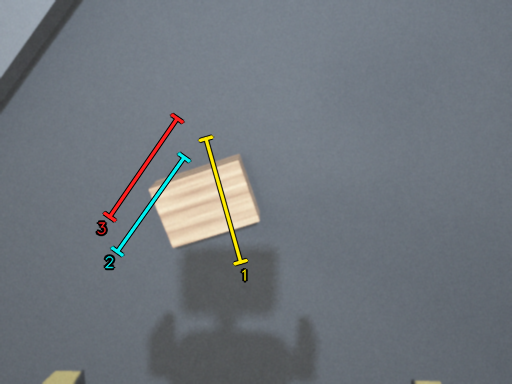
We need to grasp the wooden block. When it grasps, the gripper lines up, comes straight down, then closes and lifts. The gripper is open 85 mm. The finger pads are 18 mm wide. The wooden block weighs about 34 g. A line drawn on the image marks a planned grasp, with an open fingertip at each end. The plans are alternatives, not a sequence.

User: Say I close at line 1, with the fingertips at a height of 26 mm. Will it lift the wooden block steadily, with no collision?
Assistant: No

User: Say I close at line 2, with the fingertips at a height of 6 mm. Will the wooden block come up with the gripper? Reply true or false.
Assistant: false
